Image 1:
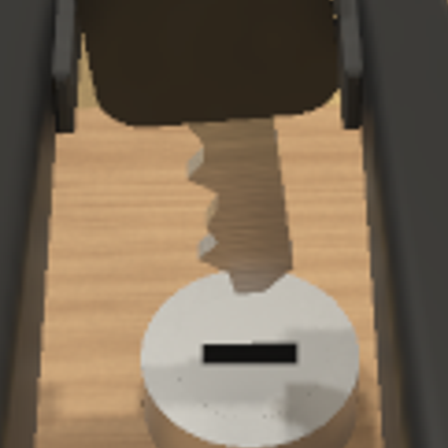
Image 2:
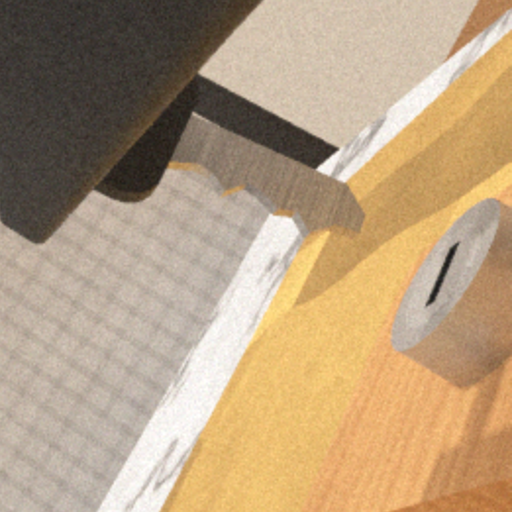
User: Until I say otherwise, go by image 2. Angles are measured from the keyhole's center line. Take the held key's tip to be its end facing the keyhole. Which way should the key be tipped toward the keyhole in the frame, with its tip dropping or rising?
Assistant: dropping

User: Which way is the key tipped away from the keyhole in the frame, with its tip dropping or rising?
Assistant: rising

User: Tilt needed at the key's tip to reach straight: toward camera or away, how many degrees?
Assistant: Toward, 3°

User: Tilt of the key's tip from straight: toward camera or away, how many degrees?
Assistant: Away, 3°

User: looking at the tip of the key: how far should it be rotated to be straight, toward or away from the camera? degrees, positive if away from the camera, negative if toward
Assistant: -3°
